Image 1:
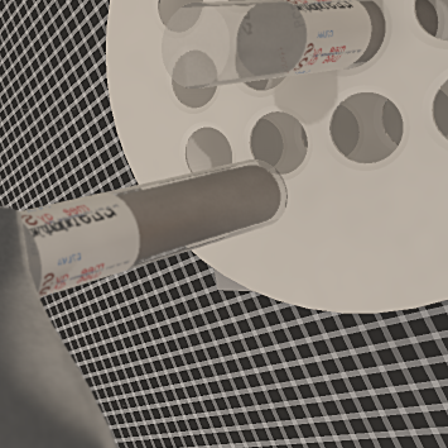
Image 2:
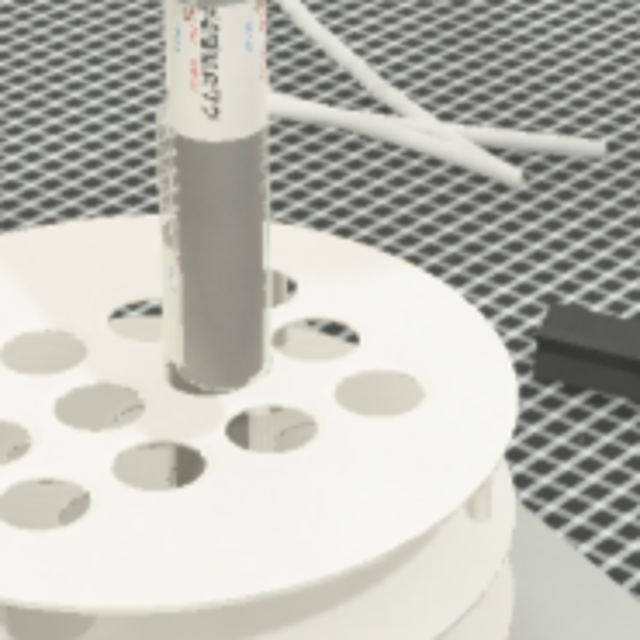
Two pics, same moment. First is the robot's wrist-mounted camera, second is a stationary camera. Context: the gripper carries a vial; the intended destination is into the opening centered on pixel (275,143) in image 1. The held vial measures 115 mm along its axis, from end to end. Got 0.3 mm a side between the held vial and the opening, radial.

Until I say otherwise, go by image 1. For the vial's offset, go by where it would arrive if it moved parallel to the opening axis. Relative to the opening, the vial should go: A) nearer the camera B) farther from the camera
B

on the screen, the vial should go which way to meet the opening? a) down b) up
b
